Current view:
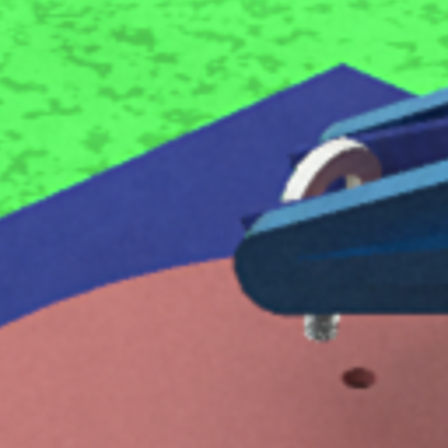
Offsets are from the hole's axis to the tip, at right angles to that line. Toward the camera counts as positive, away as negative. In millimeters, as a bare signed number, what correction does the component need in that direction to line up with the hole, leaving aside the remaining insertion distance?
-1.7
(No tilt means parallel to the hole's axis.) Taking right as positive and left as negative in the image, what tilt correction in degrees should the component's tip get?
3°
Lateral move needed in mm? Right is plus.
4.5 mm
